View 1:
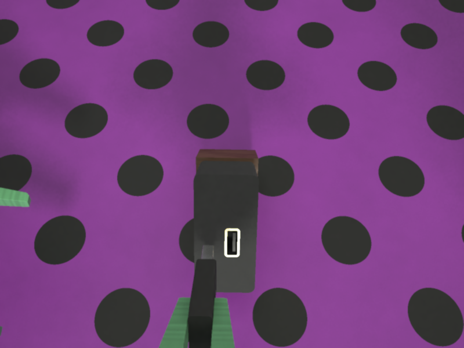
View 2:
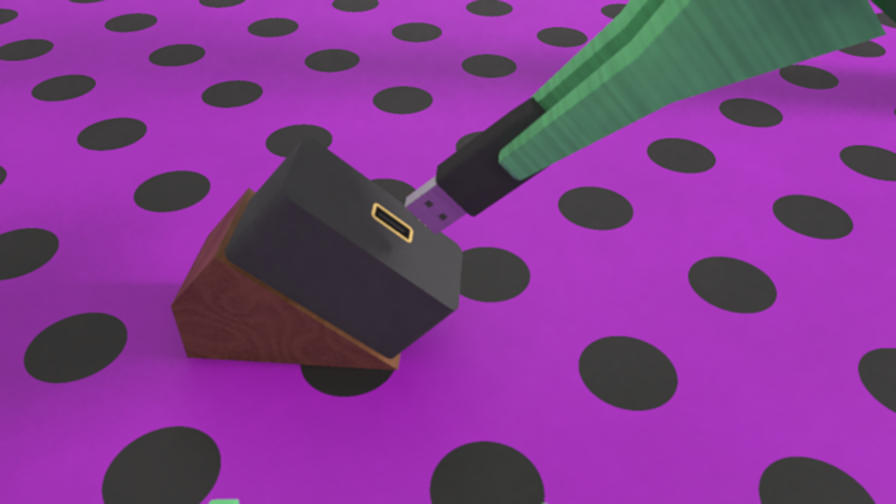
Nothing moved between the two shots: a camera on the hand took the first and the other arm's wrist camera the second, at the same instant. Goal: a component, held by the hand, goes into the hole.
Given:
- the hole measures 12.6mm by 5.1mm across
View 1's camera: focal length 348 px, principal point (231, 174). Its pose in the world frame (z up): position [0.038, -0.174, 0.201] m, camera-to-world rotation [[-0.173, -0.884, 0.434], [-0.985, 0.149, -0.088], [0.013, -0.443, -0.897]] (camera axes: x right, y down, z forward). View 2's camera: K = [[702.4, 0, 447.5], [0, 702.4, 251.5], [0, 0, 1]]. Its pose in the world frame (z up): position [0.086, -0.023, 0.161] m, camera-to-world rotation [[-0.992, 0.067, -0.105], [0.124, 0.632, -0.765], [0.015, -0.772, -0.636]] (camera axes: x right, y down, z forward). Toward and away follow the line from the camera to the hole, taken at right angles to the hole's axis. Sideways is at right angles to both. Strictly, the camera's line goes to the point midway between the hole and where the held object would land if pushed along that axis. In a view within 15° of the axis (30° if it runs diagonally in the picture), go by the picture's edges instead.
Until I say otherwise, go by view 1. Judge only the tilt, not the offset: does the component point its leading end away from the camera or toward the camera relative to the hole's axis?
Toward
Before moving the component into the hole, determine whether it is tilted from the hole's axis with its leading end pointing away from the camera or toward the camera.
Toward
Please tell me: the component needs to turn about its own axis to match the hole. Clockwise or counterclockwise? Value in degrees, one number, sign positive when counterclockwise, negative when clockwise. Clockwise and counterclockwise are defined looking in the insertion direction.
0
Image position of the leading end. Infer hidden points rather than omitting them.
(208, 256)
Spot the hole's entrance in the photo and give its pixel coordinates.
(232, 242)
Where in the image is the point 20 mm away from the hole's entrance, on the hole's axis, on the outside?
(232, 264)
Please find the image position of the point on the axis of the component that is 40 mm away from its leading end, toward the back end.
(200, 327)
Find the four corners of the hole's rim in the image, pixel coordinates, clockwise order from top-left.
(227, 230), (237, 230), (237, 255), (226, 255)
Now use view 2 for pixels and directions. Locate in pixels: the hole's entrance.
(392, 222)
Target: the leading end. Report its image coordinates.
(420, 216)
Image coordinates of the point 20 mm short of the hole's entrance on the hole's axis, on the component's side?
(438, 180)
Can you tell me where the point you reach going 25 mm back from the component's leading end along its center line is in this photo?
(493, 164)
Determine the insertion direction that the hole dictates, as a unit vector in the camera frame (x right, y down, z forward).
[-0.66, 0.55, 0.51]
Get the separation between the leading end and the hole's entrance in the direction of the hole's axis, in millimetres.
14 mm
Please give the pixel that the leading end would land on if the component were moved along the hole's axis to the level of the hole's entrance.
(388, 245)
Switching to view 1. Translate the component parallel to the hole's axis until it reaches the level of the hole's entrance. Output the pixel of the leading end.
(210, 242)
